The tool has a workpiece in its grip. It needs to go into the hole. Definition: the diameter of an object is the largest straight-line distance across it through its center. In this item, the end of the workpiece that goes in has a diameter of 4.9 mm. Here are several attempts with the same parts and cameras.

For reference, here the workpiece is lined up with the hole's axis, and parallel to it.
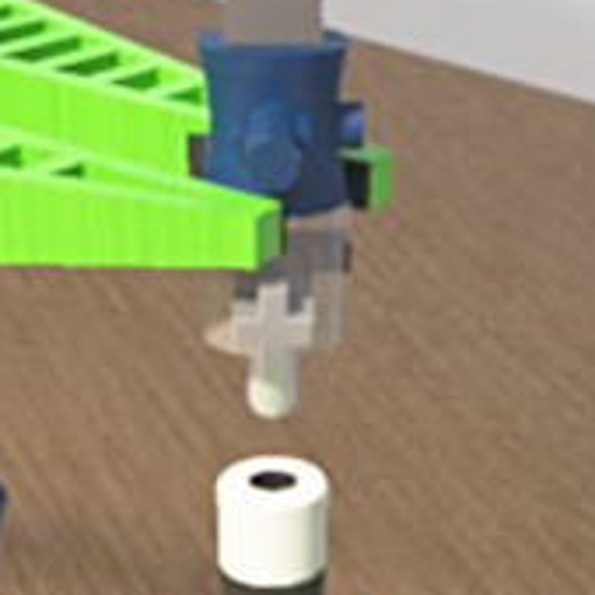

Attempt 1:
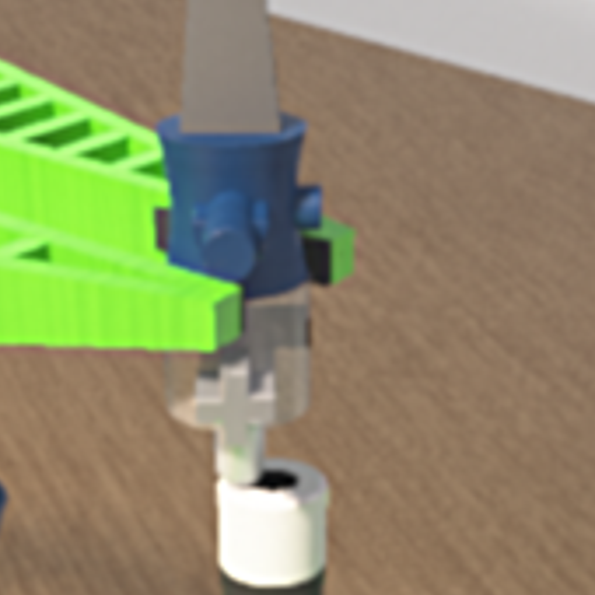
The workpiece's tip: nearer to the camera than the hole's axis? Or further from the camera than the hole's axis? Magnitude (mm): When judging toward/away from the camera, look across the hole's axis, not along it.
1 mm nearer
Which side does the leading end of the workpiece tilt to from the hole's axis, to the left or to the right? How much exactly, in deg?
0.8 degrees right
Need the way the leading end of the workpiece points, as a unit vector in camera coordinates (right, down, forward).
[0.01, 0.83, 0.56]
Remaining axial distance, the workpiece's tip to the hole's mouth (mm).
1 mm

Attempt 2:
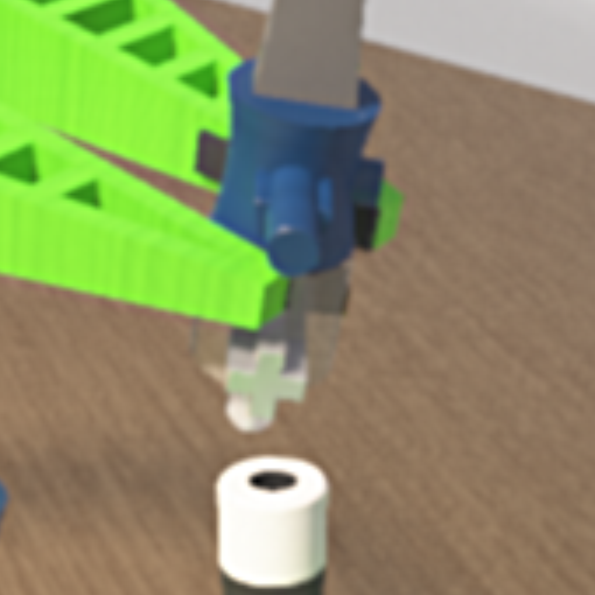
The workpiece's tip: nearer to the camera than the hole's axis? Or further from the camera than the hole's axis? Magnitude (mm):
2 mm further
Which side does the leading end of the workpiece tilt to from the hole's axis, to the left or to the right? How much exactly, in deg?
8.4 degrees left
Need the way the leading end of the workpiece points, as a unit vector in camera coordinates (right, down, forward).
[-0.15, 0.70, 0.70]
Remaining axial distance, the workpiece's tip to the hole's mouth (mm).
6 mm
